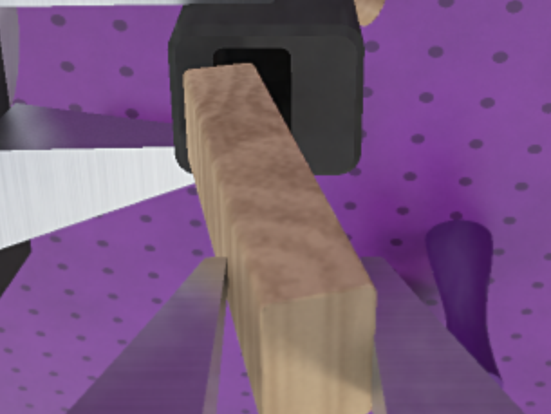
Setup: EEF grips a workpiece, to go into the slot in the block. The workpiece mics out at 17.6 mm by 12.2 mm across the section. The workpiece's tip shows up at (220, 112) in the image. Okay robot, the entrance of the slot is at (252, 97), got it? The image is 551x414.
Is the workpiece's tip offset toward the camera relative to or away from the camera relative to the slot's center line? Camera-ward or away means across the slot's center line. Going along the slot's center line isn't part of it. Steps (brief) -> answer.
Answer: Tip at (220, 112), slot at (252, 97)
Gap along the axis ≈ 3.7 mm
Pushed straight in, it lands at (222, 102)
Its miss has a component of 9.1 px away from the camera
Scale that way ≈ 5.11 px/mm
Offset = 9.1 / 5.11 = 1.8 mm
Answer: Away
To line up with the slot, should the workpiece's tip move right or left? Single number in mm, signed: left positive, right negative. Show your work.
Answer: Tip at (220, 112), slot at (252, 97)
Gap along the axis ≈ 3.7 mm
Pushed straight in, it lands at (222, 102)
Its miss has a component of 29.1 px left
Scale that way ≈ 5.69 px/mm
Offset = 29.1 / 5.69 = 5.1 mm
Answer: -5.1
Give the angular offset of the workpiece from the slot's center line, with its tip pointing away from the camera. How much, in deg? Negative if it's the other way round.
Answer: 2
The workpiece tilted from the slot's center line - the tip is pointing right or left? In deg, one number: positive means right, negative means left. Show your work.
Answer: Tip at (220, 112)
50 mm back along its center line: (298, 309)
If it were straight, that would be at (182, 321)
The difference has a component of 113.3 px right
At about 8.9 px/mm, that's 113.3 / 8.9 = 12.7 mm
Its tail end leans asin(12.7 / 50) = 15° that way, so its tip points left
Answer: -15
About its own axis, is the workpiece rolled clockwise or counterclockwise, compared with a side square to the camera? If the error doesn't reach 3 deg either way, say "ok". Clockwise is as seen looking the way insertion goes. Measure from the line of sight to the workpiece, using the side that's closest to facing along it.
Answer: Clockwise
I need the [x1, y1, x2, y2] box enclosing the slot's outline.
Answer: [212, 47, 291, 145]
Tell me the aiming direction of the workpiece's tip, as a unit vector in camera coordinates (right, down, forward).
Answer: [-0.26, -0.34, 0.90]
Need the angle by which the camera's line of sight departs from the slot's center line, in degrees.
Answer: 27 deg
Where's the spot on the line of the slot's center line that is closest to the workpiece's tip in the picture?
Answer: (251, 107)
